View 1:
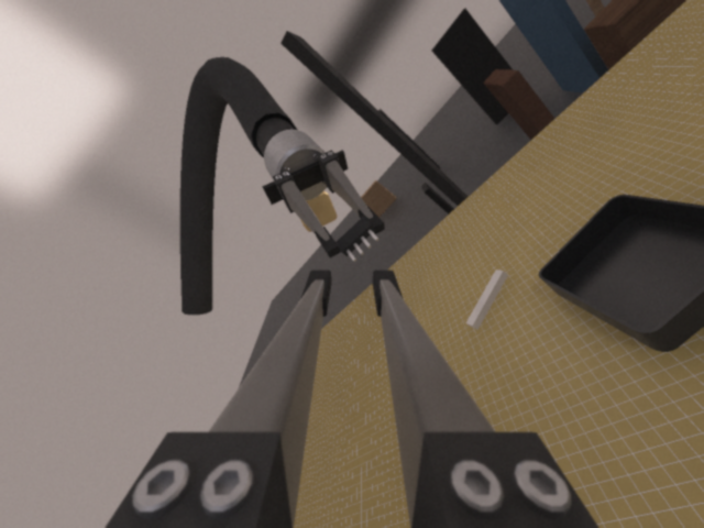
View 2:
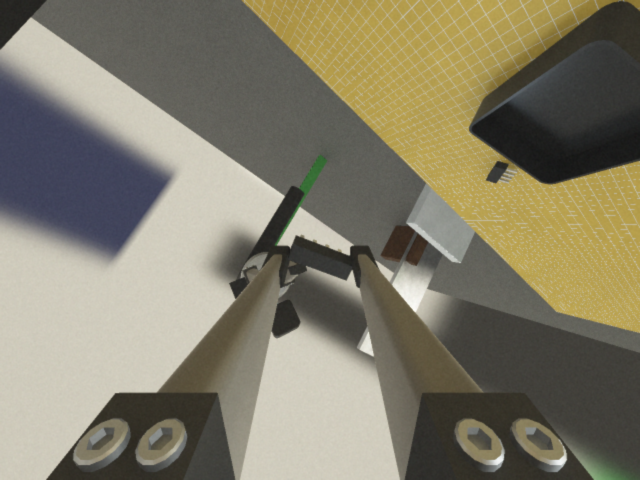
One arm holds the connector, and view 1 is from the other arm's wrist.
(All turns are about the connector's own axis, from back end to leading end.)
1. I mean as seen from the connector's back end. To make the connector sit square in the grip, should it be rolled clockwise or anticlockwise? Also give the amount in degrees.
23 degrees anticlockwise

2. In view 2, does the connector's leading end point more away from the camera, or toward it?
Away

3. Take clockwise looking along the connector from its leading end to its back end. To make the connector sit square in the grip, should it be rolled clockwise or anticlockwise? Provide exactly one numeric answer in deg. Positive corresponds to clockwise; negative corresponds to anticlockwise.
23

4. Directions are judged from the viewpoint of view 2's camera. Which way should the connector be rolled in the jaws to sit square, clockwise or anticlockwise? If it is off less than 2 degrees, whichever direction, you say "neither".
Anticlockwise

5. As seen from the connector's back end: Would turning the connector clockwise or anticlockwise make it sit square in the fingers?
Anticlockwise
